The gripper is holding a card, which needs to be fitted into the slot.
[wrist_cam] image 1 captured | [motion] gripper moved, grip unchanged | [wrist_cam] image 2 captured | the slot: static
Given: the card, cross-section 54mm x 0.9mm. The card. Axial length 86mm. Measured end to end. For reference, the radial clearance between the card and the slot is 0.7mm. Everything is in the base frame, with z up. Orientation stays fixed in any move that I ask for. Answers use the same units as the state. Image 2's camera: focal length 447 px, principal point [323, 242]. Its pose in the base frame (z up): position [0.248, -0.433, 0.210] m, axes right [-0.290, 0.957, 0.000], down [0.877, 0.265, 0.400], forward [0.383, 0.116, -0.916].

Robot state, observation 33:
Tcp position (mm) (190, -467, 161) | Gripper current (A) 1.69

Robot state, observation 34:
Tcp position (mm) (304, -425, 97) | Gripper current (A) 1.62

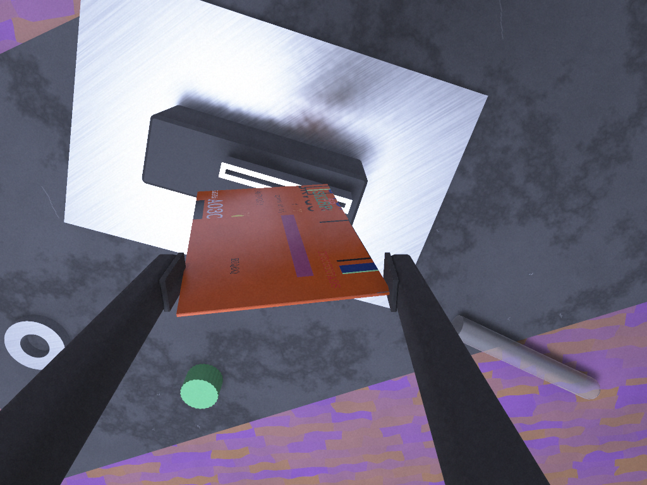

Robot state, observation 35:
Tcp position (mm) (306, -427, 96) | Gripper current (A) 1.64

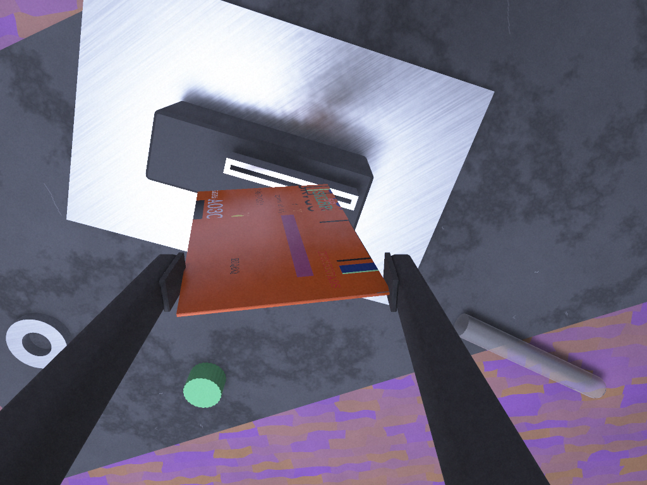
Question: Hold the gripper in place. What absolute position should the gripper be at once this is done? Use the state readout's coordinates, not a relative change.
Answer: (306, -427, 96)
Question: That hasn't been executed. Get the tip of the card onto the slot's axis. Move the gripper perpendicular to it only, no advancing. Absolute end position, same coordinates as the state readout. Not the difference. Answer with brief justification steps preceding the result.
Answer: Now at (306, -427, 96)
Move by (-2, 11, 0)
x: 306 - 2 = 304
y: -427 + 11 = -416
z: 96 + 0 = 96
Answer: (304, -416, 96)
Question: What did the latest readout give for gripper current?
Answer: 1.64 A
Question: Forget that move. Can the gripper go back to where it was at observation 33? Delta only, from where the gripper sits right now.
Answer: (-116, -40, 65)
